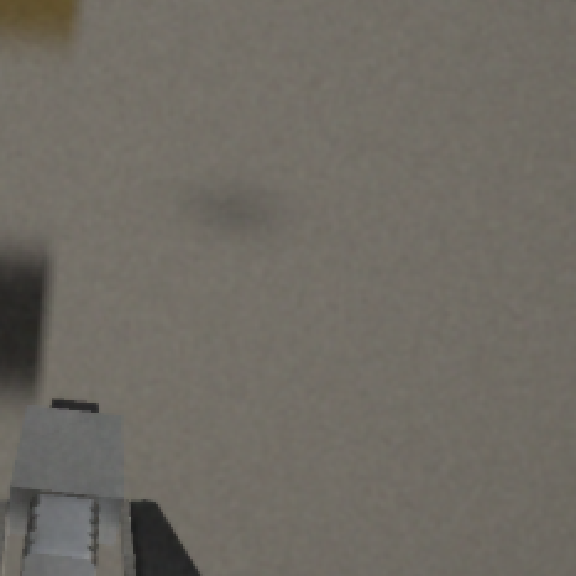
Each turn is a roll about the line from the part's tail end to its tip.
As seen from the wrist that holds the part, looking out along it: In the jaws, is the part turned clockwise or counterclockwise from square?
Clockwise
